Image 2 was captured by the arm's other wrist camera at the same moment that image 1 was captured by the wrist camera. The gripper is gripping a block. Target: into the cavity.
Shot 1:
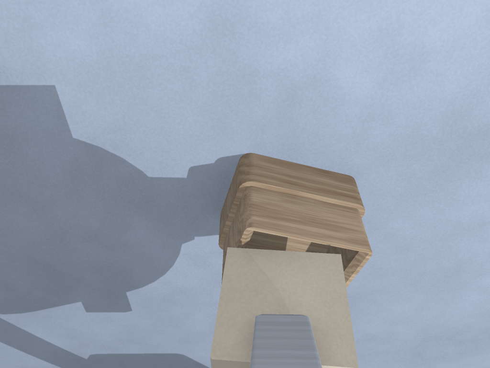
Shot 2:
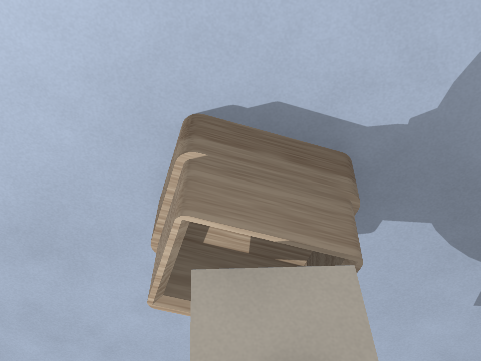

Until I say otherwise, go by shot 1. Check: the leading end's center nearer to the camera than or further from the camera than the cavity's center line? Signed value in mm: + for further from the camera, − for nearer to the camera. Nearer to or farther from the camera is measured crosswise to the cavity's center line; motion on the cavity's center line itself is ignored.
-1.8

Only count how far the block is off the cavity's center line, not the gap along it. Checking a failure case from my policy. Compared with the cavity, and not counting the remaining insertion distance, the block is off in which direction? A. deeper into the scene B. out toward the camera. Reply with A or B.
B

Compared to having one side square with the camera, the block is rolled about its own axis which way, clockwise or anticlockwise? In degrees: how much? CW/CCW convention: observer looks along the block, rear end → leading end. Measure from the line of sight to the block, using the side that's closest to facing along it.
Clockwise, 3 degrees

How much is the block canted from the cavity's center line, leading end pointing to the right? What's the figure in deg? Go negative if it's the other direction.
+4

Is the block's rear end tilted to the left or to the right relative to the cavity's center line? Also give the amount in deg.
Left, 4 degrees

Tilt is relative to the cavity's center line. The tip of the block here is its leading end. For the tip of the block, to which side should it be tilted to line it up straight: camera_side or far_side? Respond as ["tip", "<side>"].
["tip", "camera_side"]

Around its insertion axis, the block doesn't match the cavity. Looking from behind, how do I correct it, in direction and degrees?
Clockwise by 16°

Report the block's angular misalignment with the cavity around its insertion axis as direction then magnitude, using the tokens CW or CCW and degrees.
CCW 16
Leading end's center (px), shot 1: [281, 276]
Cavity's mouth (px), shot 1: [293, 270]
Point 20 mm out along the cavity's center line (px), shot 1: [300, 325]
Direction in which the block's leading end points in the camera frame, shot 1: [0.08, -0.60, 0.79]
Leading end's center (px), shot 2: [269, 299]
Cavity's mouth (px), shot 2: [250, 284]
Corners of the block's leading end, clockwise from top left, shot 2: [193, 269], [352, 265], [335, 326], [196, 330]
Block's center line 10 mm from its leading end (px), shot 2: [273, 339]
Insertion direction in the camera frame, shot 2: [0.03, -0.65, 0.76]
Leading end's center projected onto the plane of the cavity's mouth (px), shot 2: [269, 288]
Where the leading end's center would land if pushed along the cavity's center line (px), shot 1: [280, 268]
